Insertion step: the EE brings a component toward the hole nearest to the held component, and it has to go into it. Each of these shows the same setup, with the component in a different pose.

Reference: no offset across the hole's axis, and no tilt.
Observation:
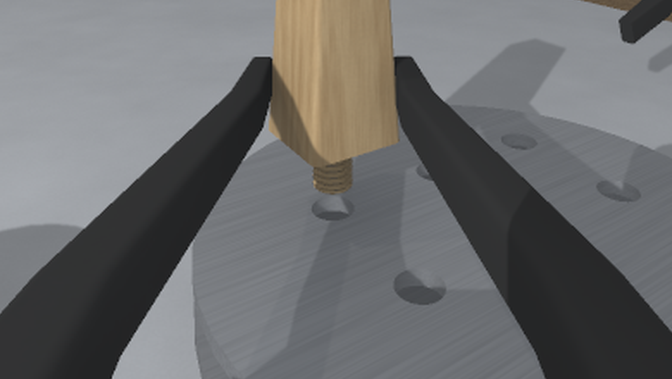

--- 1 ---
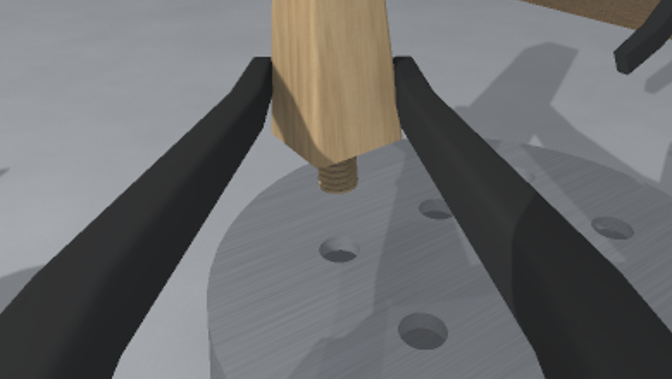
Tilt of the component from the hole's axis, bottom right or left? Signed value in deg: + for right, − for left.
+2
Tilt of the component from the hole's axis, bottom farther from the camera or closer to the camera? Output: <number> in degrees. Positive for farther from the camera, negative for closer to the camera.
0
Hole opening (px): (339, 249)
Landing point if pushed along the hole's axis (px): (339, 262)
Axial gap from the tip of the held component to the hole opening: 21.1 mm
